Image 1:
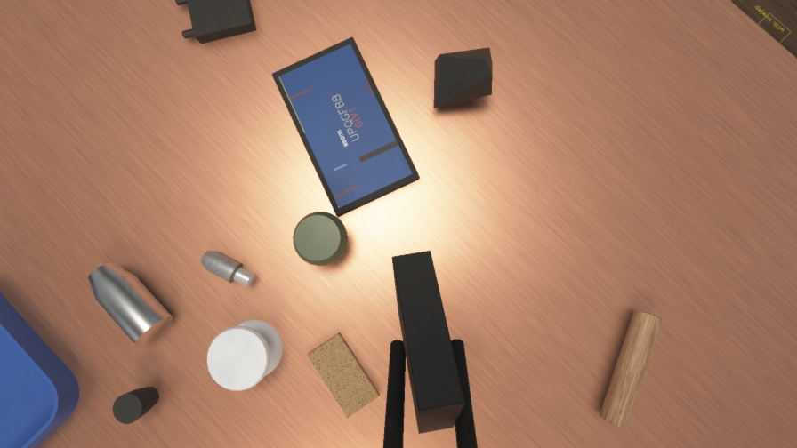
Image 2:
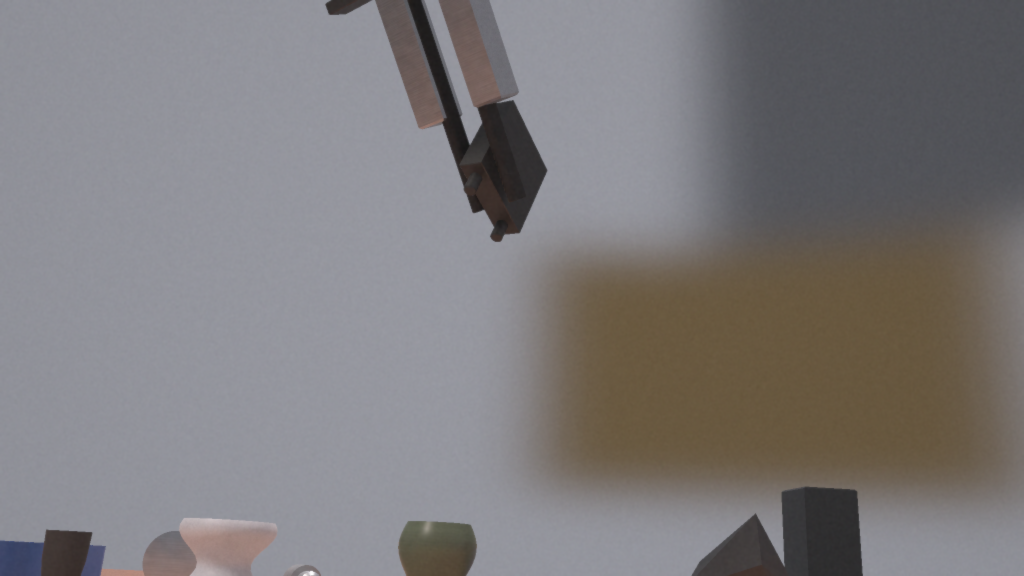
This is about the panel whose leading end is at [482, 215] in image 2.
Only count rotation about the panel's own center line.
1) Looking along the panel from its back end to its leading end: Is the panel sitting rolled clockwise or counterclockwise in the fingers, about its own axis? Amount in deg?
Counterclockwise, 9°
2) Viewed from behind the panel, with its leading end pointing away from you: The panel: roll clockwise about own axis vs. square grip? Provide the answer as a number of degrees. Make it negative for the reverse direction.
-9
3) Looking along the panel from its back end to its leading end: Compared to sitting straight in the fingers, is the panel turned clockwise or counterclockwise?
Counterclockwise
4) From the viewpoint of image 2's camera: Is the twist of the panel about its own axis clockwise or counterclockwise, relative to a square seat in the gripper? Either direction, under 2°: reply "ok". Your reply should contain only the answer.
Clockwise
